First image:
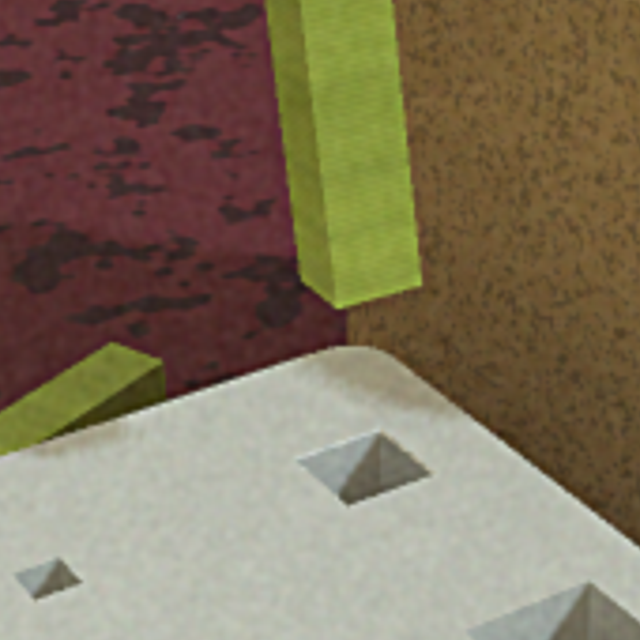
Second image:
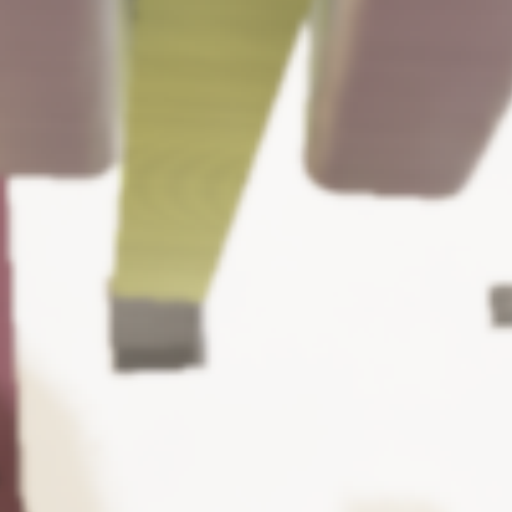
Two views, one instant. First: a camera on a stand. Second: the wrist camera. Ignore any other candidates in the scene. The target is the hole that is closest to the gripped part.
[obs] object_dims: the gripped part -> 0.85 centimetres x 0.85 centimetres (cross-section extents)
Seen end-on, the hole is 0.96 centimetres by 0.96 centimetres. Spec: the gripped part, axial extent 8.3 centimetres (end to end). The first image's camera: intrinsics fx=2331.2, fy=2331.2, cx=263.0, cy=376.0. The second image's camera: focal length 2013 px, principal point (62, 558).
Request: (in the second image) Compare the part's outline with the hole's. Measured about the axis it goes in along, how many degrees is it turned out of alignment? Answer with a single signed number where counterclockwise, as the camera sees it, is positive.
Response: -7.0 degrees
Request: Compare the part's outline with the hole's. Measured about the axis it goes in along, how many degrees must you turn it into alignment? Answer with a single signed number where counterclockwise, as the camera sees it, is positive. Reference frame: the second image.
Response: +7.0 degrees
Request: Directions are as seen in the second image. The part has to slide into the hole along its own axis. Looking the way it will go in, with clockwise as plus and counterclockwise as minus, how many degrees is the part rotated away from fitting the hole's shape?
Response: +7.0°
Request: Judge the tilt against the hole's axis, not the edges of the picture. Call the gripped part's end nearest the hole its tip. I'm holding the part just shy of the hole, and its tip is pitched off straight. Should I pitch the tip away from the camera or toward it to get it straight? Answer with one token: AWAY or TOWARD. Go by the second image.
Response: TOWARD
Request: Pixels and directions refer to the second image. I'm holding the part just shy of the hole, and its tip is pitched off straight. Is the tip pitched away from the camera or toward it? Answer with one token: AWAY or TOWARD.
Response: AWAY
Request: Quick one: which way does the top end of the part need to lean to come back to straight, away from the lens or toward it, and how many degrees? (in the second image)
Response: Away from the lens, 7.2°
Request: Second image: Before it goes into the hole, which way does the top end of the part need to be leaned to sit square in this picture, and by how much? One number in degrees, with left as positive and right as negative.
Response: 1.8°
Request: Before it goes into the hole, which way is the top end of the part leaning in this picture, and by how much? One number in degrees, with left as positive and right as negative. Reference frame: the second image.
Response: -1.8°
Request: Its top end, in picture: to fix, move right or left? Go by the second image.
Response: left
